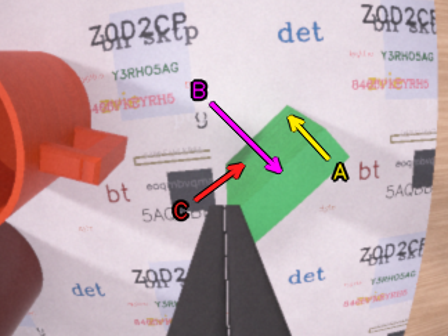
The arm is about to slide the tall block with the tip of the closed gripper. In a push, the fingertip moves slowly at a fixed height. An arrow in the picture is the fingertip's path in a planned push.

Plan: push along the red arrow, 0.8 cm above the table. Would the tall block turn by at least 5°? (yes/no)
no
